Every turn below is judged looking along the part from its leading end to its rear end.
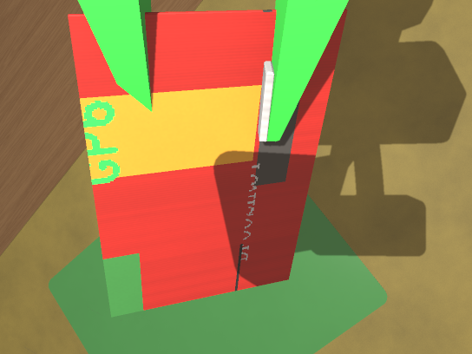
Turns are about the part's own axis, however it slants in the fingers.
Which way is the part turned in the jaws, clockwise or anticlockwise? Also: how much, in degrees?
Clockwise, 15°
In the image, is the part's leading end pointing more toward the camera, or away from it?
Away
